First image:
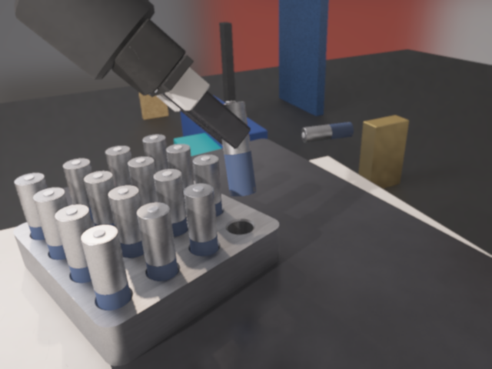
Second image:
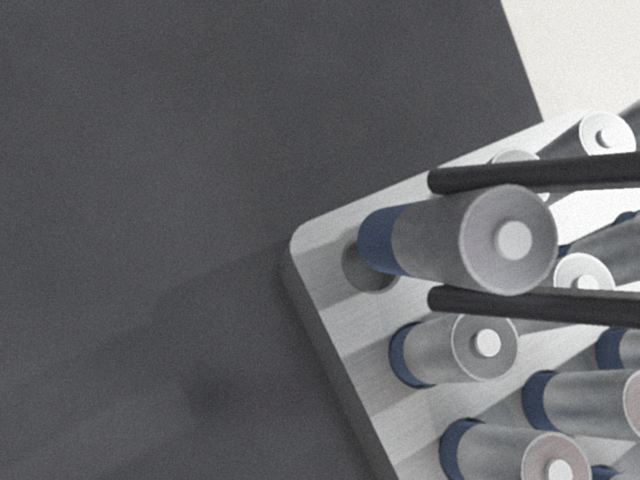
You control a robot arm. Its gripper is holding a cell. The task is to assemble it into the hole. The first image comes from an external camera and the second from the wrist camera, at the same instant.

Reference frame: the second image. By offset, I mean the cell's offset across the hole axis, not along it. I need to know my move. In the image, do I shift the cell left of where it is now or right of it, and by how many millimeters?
Right of it, 3.8 mm

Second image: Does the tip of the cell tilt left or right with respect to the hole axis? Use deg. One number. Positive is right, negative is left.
-1

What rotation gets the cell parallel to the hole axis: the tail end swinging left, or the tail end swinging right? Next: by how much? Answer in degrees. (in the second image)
Left, 1°

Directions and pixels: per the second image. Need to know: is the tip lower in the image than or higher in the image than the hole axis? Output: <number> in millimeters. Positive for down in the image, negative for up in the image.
0.0

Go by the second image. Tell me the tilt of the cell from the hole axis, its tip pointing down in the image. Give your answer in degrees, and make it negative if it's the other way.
-16
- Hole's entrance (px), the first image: (240, 226)
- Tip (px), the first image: (243, 193)
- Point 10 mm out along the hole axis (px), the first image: (239, 215)
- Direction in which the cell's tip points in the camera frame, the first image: [0.13, 0.97, 0.20]
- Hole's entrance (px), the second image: (372, 262)
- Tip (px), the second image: (388, 240)
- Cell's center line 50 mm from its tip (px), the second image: (461, 240)
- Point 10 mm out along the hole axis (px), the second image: (380, 255)
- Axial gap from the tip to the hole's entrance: 29.9 mm
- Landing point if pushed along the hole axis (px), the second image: (362, 262)
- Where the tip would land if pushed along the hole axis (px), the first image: (244, 225)

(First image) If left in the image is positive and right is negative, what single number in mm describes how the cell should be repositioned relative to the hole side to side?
+3.6 mm

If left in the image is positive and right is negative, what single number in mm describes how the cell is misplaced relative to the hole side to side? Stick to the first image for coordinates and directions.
-3.6 mm
